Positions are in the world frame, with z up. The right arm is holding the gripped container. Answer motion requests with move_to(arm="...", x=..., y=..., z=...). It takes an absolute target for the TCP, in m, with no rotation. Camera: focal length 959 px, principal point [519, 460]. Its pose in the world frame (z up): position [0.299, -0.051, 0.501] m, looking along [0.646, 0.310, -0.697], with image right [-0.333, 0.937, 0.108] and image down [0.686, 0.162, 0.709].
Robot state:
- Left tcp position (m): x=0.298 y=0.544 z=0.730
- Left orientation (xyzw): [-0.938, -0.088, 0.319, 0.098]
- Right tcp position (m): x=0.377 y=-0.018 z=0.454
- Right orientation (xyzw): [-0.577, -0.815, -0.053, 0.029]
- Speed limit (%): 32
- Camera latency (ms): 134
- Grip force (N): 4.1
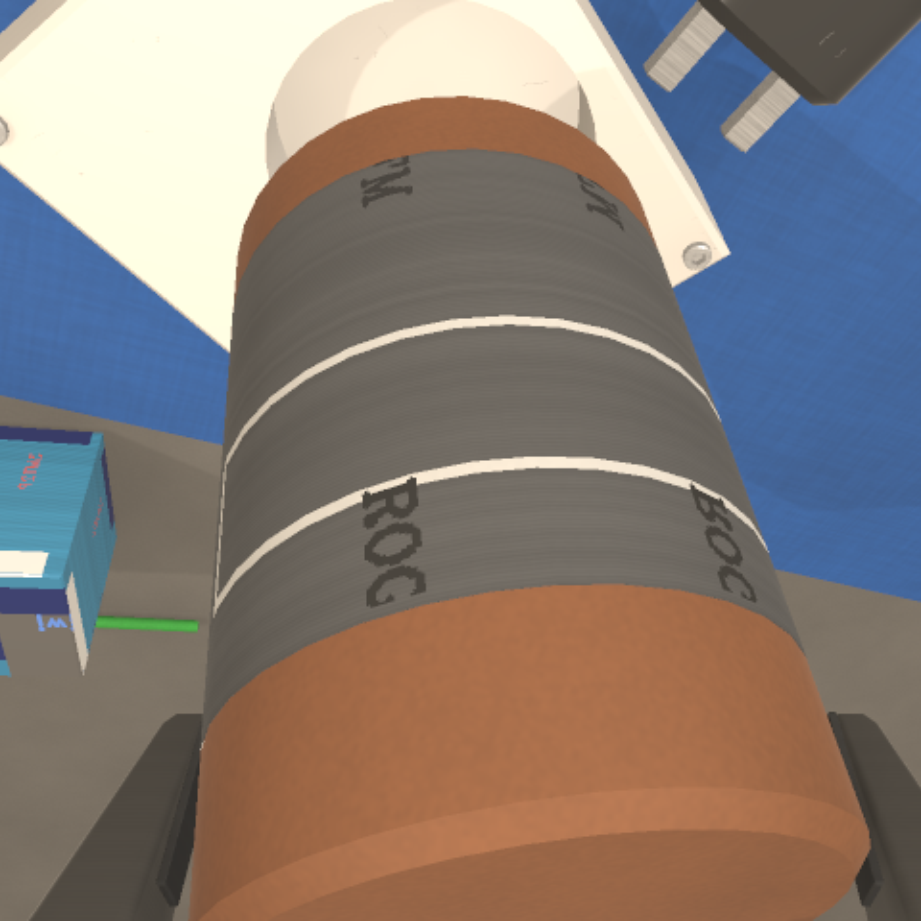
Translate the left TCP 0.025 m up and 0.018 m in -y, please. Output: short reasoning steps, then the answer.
Now at x=0.298 y=0.544 z=0.730
Move by x=0.000 y=-0.018 z=0.025
x: 0.298 + 0.000 = 0.298
y: 0.544 - 0.018 = 0.526
z: 0.730 + 0.025 = 0.755
Answer: move_to(arm="left", x=0.298, y=0.526, z=0.755)
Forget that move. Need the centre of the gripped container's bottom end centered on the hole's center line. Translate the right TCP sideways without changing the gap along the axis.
move_to(arm="right", x=0.384, y=-0.016, z=0.454)
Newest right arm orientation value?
[-0.577, -0.815, -0.053, 0.029]
